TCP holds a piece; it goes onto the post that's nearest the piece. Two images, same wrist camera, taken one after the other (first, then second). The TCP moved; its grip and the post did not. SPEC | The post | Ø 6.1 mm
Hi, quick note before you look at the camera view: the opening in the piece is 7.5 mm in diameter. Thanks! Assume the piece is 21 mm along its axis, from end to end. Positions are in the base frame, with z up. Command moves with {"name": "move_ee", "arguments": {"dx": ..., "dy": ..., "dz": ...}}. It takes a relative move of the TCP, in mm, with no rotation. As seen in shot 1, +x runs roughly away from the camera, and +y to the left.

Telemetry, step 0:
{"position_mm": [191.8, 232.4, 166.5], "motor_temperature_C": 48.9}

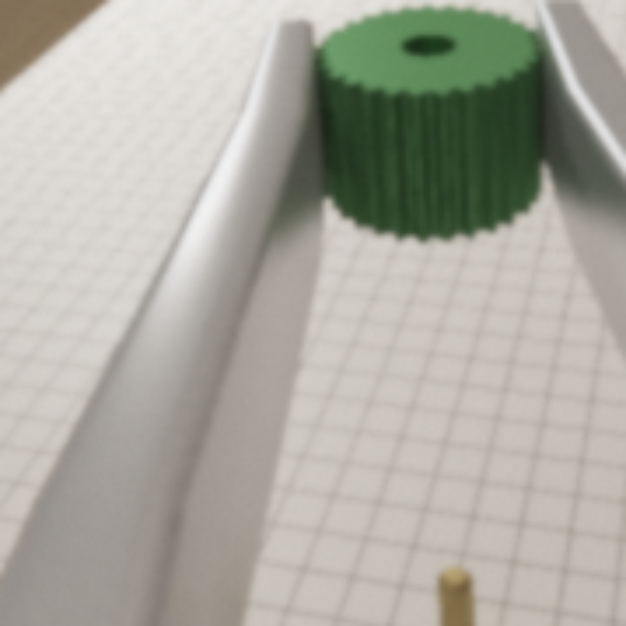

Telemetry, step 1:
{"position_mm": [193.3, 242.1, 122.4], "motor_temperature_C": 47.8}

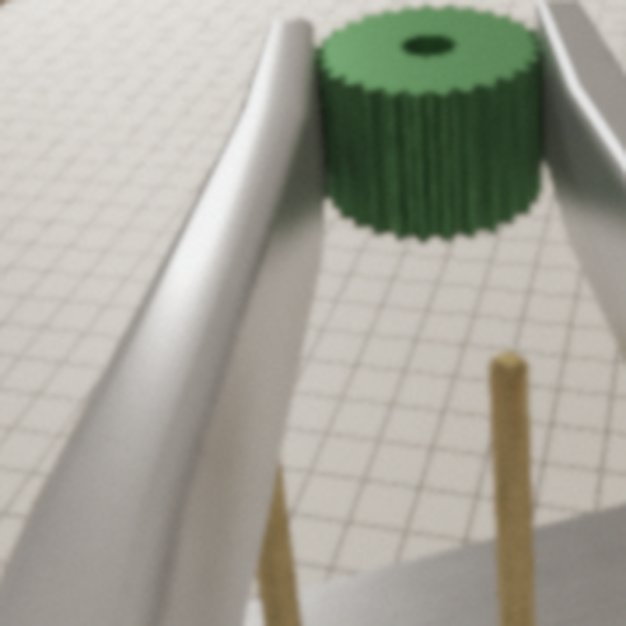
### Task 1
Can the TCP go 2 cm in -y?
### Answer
{"name": "move_ee", "arguments": {"dx": 0.0, "dy": -20.0, "dz": 0.0}}
